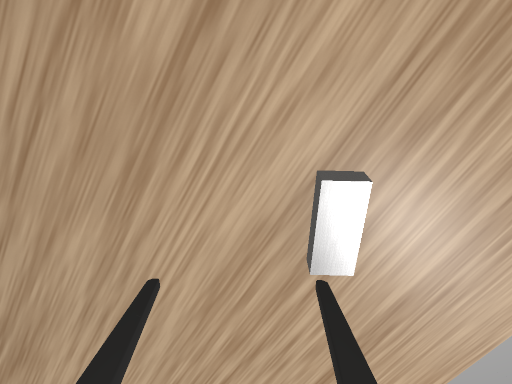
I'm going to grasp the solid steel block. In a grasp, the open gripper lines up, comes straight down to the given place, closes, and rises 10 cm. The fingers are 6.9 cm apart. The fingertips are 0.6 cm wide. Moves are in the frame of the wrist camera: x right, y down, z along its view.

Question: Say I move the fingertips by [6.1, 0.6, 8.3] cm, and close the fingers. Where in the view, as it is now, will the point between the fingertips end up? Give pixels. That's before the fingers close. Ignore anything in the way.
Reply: [330, 256]

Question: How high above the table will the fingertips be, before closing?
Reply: 0.4 cm

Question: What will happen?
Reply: It's held firmly, and lifts cleanly.
